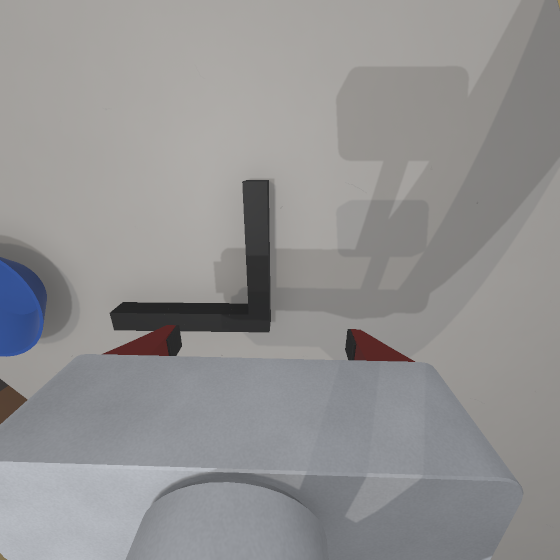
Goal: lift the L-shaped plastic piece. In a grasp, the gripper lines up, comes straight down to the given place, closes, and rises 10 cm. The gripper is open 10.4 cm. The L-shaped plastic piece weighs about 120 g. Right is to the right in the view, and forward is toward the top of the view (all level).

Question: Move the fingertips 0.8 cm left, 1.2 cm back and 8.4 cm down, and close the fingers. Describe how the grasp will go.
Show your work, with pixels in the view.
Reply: Open fingertips: (205, 295) and (318, 298)
Their height above the table: 3.0 cm
Way in: clear.
Between the pads: nothing. They close 0.6 cm short of it.
Answer: The fingers miss it, and close on air.
